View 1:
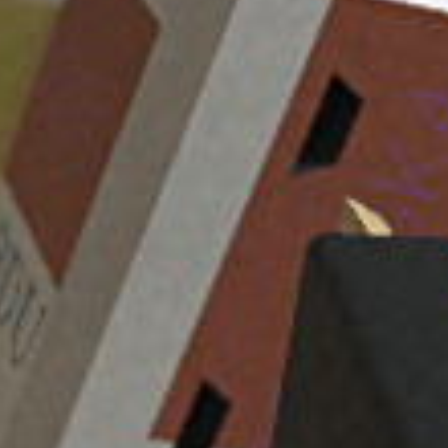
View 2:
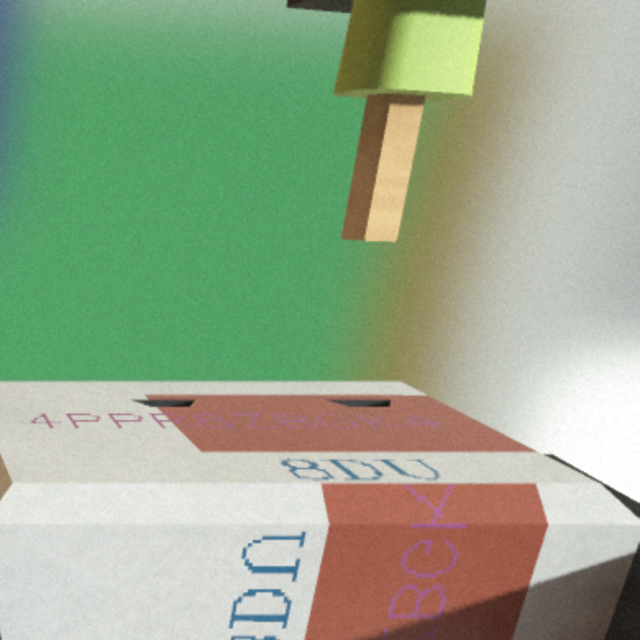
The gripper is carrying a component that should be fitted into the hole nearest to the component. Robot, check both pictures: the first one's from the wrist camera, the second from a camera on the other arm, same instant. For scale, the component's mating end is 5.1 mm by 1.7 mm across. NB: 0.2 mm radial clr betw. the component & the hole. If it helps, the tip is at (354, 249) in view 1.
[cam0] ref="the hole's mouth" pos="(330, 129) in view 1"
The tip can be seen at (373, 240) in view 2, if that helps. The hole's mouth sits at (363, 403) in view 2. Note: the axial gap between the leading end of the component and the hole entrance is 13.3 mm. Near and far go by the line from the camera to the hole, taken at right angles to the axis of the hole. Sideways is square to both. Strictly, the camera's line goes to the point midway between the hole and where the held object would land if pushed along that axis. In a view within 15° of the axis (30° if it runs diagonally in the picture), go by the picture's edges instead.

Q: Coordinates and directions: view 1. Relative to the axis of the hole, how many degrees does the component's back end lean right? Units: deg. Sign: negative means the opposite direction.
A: -1.7
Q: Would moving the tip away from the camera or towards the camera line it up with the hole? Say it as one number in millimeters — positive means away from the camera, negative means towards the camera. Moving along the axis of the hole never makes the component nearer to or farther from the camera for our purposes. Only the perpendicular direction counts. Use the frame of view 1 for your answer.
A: 2.9
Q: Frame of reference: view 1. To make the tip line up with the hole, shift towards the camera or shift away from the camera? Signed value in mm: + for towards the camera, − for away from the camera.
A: -2.9
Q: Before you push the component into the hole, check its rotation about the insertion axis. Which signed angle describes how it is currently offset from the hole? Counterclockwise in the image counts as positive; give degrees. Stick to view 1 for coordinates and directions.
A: +12.0°
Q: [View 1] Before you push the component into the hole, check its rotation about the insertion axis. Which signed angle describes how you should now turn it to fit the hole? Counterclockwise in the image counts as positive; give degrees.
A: -12.0°
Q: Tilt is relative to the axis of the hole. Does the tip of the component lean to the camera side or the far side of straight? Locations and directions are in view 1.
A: It leans to the far side, by 5.4°.
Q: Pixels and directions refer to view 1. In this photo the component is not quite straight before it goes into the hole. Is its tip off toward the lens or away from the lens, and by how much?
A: Away from the lens, 5.4°
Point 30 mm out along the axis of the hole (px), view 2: (448, 17)
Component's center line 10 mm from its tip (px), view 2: (397, 114)
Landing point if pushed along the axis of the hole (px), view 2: (341, 391)
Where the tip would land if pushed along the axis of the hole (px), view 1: (257, 116)
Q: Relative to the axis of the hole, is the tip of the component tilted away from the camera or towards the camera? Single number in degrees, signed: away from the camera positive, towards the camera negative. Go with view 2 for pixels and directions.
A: -5.5
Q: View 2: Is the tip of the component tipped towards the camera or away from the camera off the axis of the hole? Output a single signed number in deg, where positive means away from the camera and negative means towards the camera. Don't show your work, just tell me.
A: -5.5
